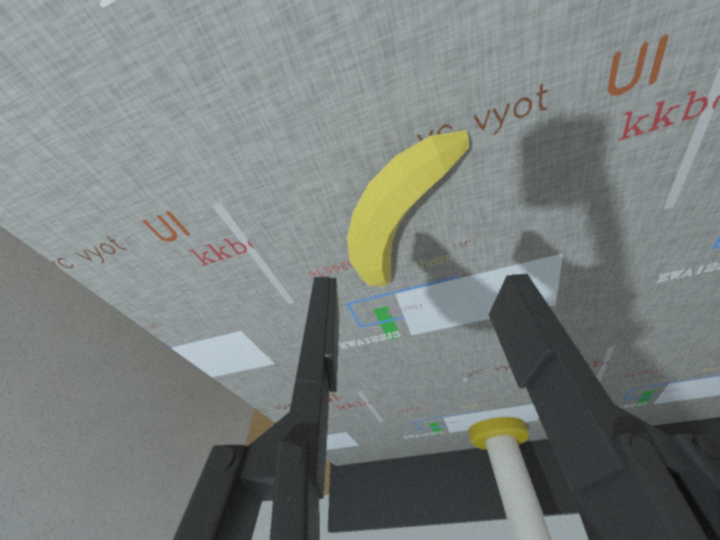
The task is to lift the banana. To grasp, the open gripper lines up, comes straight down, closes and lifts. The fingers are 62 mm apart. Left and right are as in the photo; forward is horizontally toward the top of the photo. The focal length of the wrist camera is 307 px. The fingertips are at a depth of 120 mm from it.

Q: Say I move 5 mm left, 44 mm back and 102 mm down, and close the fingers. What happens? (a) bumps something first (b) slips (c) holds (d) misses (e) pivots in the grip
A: c

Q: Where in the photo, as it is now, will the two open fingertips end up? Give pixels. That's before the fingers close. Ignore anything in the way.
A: [338, 233] and [422, 232]

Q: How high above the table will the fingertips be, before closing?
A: 4 mm
